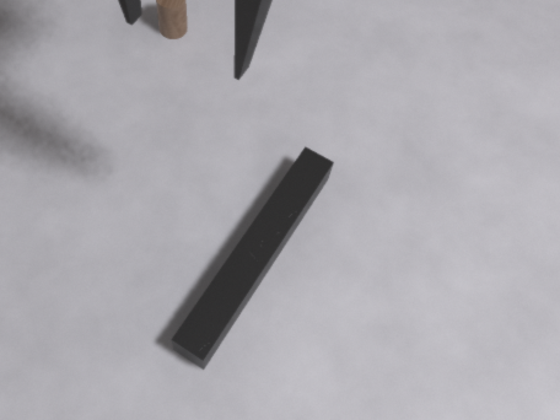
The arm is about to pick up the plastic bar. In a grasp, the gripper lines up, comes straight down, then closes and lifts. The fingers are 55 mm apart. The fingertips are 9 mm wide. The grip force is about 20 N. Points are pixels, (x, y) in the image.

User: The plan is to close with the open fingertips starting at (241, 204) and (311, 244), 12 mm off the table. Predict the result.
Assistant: It's held firmly, and lifts cleanly.
